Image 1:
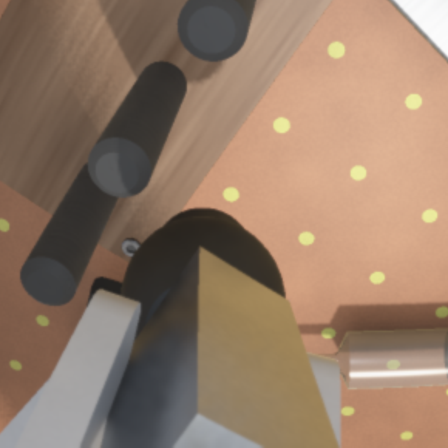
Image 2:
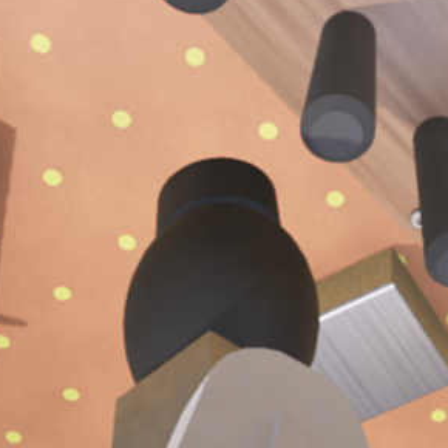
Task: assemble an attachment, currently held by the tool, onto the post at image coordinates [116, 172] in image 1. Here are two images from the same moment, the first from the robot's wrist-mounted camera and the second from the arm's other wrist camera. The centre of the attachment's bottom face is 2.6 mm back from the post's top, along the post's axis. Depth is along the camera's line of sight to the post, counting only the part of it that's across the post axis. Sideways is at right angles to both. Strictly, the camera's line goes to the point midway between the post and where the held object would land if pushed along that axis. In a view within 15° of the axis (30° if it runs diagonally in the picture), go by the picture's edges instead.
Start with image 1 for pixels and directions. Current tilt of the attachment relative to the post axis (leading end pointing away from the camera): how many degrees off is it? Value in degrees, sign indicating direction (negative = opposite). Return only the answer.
16

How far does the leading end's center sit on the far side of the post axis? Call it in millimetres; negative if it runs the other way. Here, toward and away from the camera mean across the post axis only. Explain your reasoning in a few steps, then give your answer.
Image 1: leading end at (203, 255), post at (116, 172)
Image 2: leading end at (218, 202), post at (337, 134)
Let g be the gap along the axis, d the offset away from image 1's camera, and s the offset to the right in image 1
s ≈ 19.6 mm
In image 1 it looks 6.1 mm out along the axis: 0.49 g + 0.86 d - 0.13 s = 6.1
In image 2 it looks 12.6 mm out along the axis: 0.43 g - 0.45 d + 0.78 s = 12.6
Solving: g = 2.7 mm, d = 8.5 mm
Answer: 8.5

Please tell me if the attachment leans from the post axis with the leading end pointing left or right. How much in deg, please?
1° left
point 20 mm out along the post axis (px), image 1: (88, 228)
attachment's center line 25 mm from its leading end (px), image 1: (203, 305)
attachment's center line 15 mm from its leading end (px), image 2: (221, 272)
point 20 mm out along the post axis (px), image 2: (329, 201)
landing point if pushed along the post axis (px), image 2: (221, 194)
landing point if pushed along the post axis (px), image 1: (205, 247)
